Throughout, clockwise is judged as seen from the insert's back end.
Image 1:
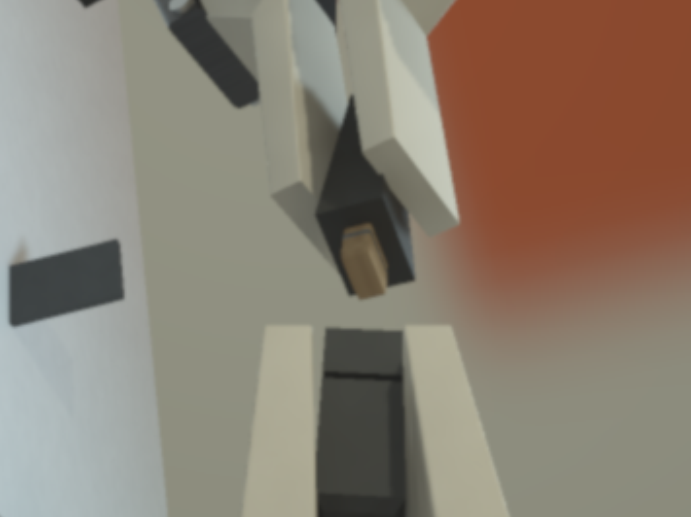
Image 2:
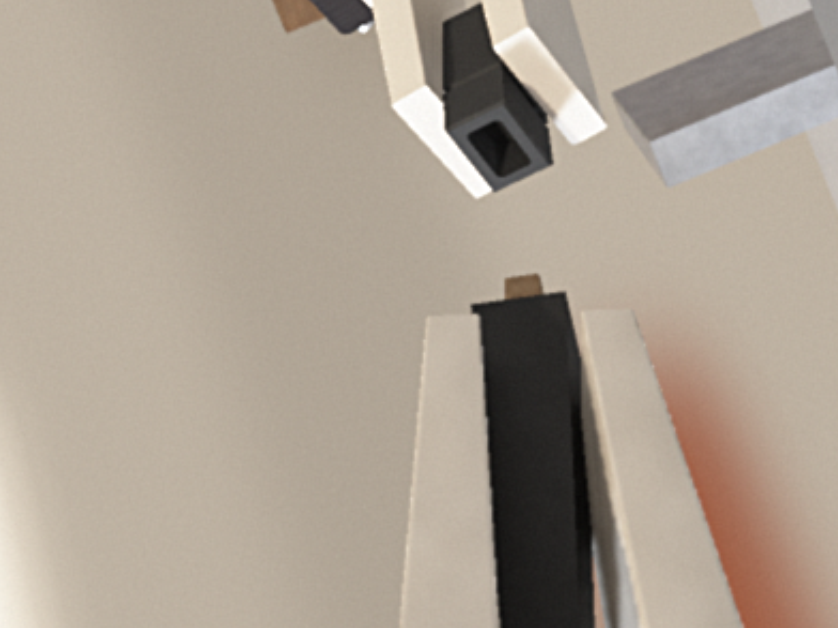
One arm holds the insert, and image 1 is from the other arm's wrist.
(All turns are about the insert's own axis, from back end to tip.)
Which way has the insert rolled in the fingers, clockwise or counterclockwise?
Counterclockwise
